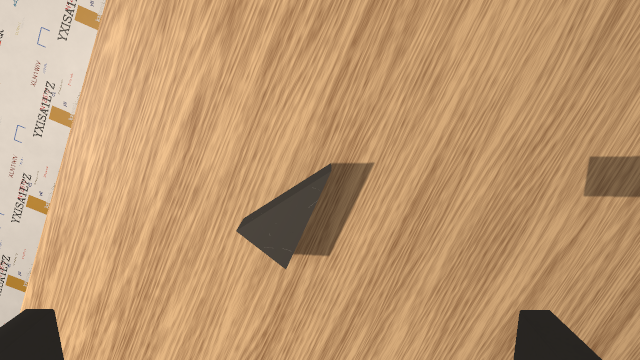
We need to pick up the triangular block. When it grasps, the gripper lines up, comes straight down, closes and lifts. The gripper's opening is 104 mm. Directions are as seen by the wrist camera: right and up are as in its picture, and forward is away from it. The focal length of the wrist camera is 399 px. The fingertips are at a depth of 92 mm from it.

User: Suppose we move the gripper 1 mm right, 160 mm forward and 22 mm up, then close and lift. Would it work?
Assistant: Yes

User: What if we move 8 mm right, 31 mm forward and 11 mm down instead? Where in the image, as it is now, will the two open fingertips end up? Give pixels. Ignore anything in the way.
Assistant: (153, 343) and (491, 344)
